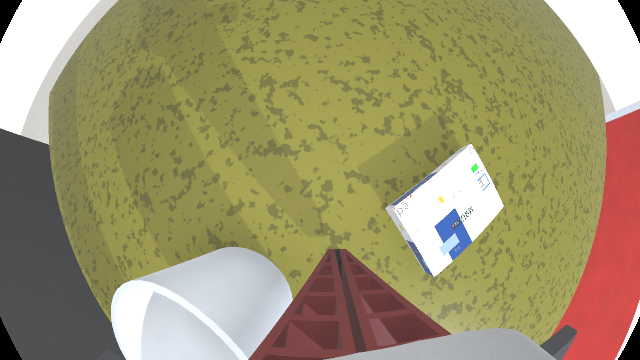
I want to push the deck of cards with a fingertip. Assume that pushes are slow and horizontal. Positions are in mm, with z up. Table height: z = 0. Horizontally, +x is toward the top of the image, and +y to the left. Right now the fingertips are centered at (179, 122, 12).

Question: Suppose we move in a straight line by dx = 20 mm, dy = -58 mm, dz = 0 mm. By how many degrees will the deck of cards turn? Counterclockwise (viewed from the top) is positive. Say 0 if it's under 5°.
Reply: 0

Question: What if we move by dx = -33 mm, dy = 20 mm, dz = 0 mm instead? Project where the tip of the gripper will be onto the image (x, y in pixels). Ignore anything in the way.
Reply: (306, 303)

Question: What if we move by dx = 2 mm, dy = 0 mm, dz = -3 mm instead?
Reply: (336, 254)

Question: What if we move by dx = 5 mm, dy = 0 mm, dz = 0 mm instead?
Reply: (336, 250)

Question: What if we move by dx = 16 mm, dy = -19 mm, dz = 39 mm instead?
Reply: (382, 242)

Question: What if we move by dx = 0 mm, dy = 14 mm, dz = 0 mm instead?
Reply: (314, 258)
